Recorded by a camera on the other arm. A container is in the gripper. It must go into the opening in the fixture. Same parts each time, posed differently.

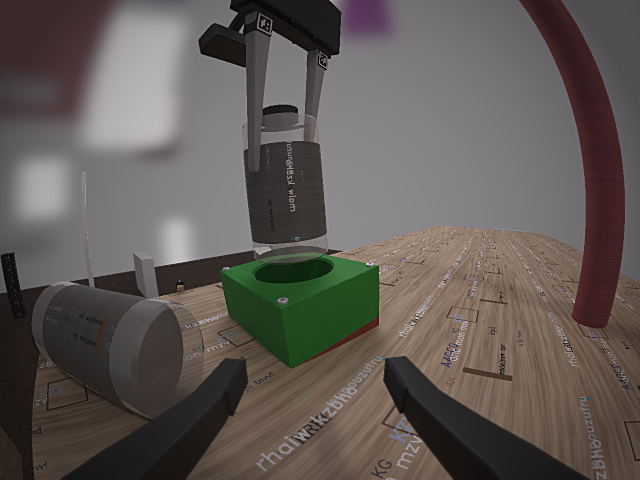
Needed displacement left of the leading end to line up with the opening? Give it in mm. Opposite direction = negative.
0

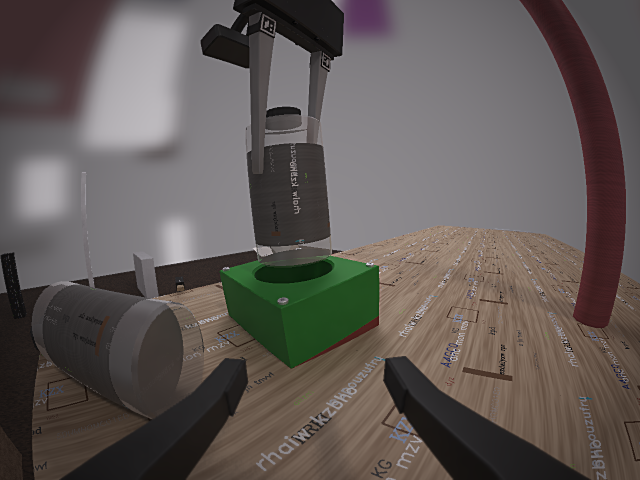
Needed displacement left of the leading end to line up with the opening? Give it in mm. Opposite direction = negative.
3

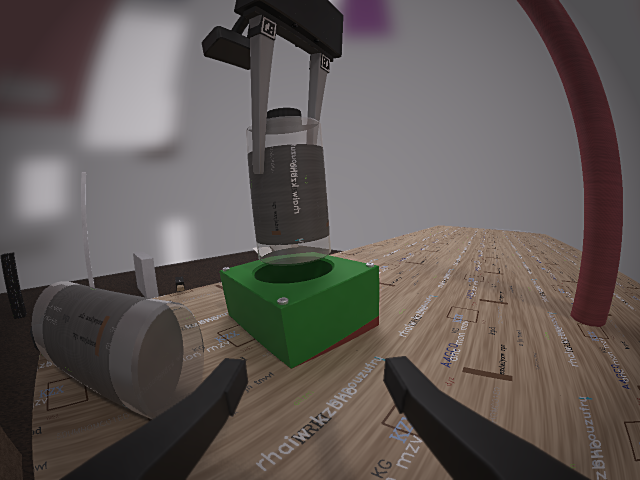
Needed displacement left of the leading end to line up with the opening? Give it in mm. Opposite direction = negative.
3

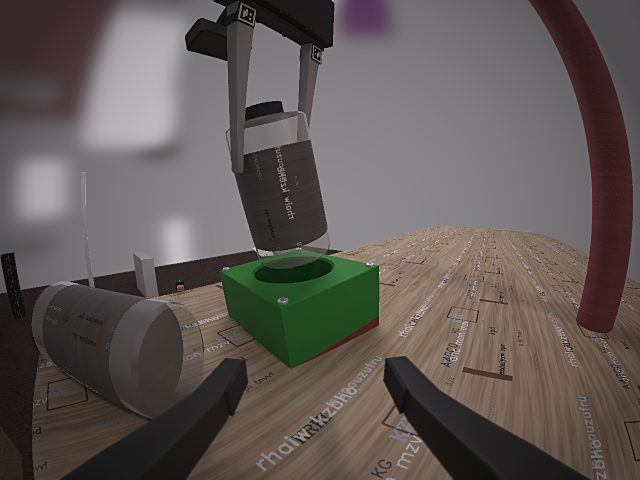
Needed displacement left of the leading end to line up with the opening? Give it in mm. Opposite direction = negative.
3

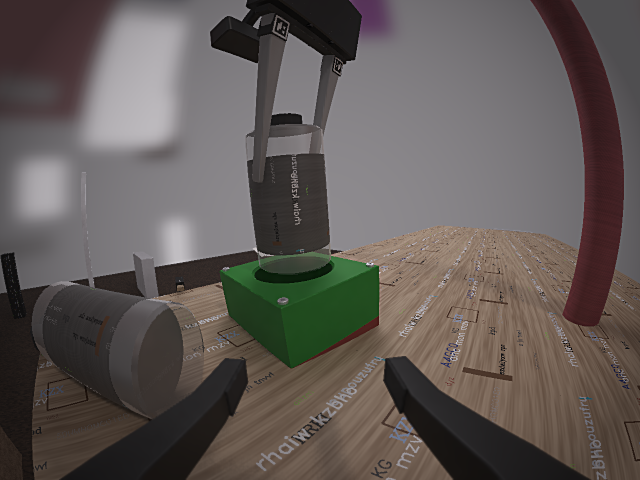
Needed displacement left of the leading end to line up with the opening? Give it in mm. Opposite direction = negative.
3

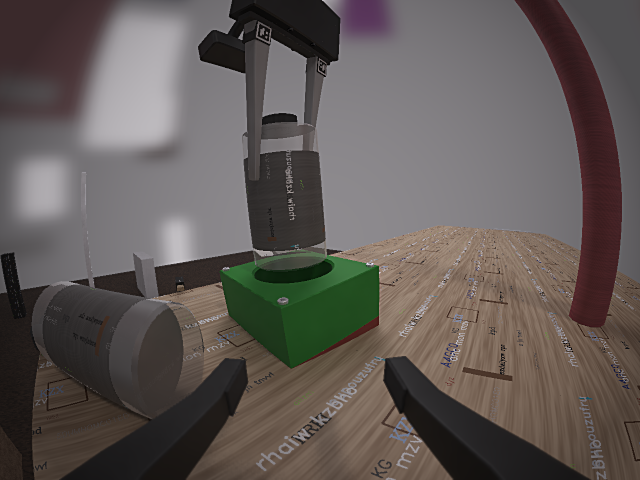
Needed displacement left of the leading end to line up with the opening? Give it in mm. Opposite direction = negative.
-1
